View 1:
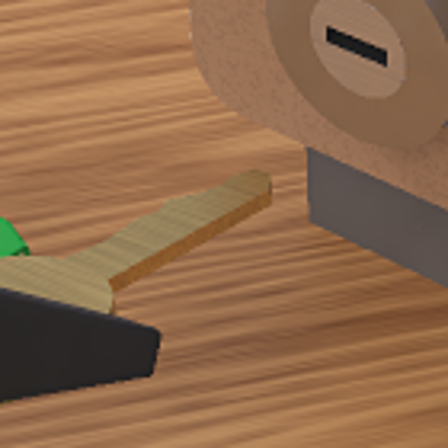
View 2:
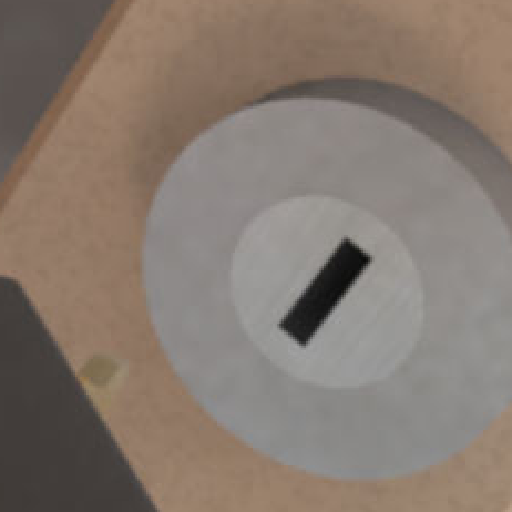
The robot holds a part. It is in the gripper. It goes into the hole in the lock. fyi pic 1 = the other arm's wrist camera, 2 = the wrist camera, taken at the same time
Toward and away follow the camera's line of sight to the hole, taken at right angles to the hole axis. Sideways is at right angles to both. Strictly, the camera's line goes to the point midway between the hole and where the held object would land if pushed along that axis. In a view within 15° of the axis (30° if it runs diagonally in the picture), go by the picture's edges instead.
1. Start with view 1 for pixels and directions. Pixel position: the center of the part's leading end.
[263, 178]

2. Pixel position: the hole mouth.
[357, 46]

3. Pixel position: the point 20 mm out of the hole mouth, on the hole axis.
[257, 126]

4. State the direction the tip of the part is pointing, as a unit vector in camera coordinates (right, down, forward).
[0.68, -0.31, 0.66]

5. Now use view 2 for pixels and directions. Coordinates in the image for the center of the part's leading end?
[110, 374]

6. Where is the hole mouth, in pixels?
[324, 292]

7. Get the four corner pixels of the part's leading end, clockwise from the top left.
[104, 351], [130, 364], [117, 397], [91, 384]

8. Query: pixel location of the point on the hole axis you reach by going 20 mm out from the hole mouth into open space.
[204, 385]

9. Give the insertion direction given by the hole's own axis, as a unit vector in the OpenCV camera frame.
[0.61, -0.29, 0.74]

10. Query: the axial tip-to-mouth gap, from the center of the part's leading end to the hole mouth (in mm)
22.4 mm

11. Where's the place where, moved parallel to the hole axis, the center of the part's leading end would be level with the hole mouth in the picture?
[252, 273]

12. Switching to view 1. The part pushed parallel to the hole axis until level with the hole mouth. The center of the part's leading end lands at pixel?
[374, 86]

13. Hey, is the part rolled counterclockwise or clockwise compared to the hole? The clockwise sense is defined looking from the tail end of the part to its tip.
Counterclockwise

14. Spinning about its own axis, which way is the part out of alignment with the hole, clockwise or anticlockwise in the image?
It's out anticlockwise.

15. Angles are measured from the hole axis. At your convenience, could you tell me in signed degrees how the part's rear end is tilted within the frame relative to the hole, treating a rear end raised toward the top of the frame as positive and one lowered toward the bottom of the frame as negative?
+8.8°

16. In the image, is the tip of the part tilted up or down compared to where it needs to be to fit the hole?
down
